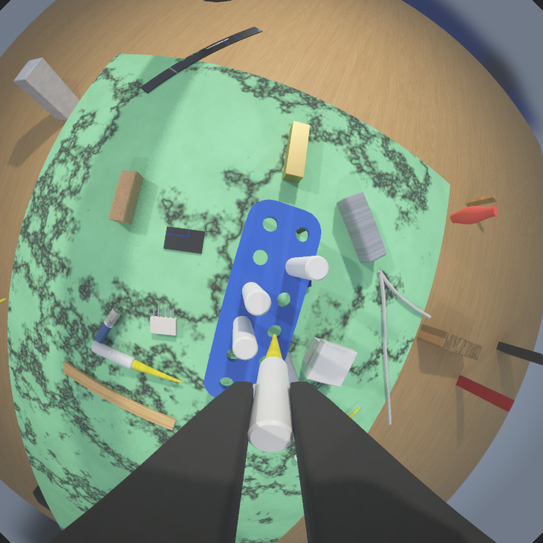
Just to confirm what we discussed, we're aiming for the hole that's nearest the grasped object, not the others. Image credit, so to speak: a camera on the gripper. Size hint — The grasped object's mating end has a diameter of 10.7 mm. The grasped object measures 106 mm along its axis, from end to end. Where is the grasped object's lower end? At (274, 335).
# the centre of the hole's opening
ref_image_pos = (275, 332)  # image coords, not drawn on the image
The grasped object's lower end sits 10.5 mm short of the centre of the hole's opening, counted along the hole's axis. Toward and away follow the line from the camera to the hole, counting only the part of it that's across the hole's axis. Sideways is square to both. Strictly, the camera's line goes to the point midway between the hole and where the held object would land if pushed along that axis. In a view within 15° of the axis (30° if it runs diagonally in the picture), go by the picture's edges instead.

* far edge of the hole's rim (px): (278, 338)
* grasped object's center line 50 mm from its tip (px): (273, 364)
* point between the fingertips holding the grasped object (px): (271, 393)
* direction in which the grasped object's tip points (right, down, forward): [0.02, -0.02, 1.00]
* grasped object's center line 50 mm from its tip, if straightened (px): (291, 364)
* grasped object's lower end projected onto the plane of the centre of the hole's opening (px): (272, 331)

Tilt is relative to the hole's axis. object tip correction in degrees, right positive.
-8.7

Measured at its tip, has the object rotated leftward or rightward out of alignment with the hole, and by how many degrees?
Rightward, 8.7°

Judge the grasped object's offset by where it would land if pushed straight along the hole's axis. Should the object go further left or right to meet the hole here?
right

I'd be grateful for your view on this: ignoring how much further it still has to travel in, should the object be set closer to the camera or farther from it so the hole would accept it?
farther

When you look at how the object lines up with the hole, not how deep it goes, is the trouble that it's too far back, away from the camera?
No
